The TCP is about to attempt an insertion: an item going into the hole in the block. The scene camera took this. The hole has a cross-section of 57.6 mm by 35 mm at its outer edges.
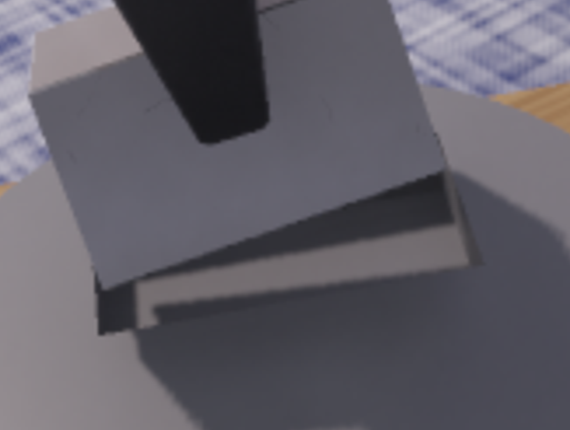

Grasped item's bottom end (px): [266, 194]
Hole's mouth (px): [276, 228]
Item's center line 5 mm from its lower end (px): [256, 165]
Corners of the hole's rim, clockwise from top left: [87, 195], [437, 132], [484, 265], [98, 335]
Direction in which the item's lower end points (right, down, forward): [0.33, 0.92, 0.23]
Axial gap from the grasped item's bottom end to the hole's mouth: 8.1 mm
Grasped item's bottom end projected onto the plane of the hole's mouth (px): [273, 236]
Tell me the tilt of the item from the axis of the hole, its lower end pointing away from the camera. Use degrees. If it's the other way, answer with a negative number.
-15
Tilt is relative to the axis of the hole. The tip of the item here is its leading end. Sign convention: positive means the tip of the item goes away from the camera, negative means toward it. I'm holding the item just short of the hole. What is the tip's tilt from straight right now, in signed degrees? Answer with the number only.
-15
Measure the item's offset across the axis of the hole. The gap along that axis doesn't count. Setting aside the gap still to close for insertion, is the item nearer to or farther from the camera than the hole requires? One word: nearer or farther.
nearer
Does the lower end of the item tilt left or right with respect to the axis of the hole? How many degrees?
Right, 10 degrees
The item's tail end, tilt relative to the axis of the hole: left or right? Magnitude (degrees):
Left, 10 degrees
